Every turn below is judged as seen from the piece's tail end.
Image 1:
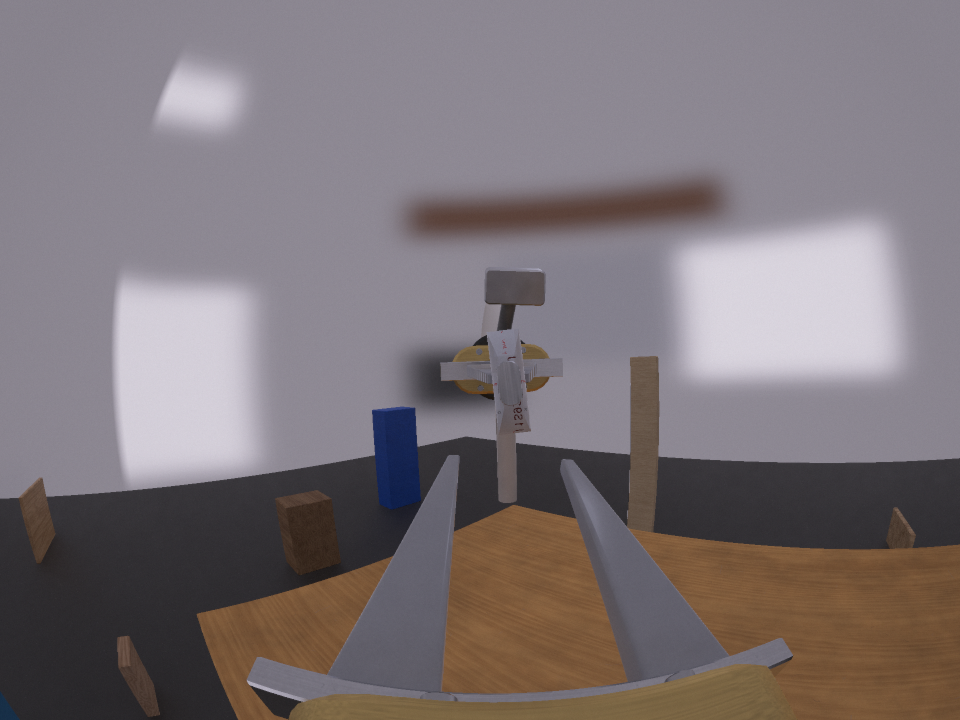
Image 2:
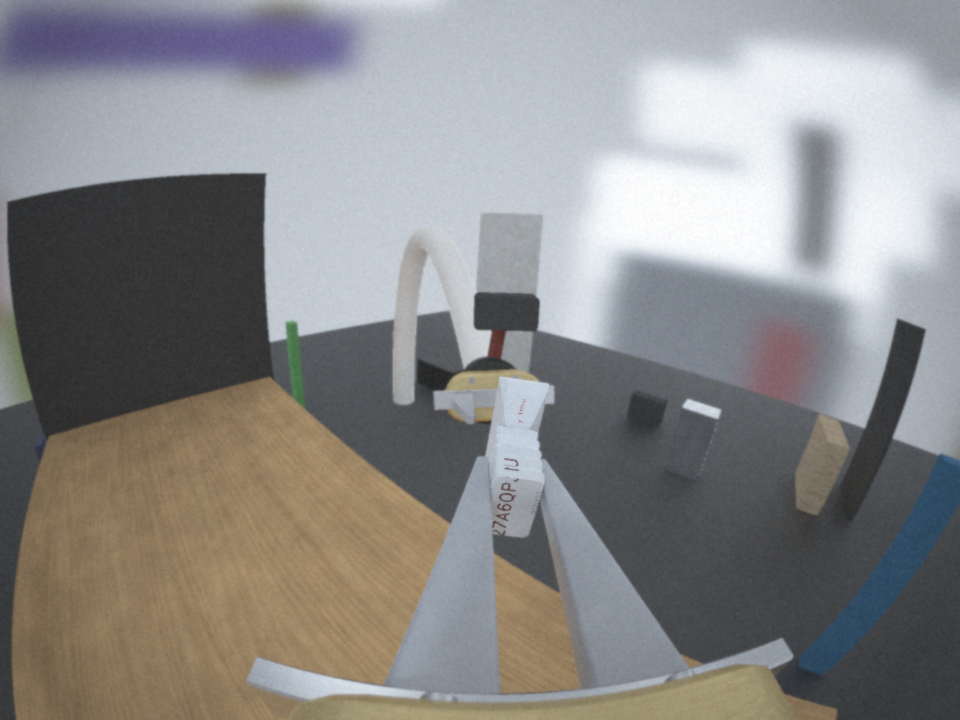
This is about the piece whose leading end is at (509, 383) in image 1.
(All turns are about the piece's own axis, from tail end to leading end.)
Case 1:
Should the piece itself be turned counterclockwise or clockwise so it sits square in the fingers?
Counterclockwise
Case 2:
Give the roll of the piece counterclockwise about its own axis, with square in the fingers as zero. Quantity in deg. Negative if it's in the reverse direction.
-5
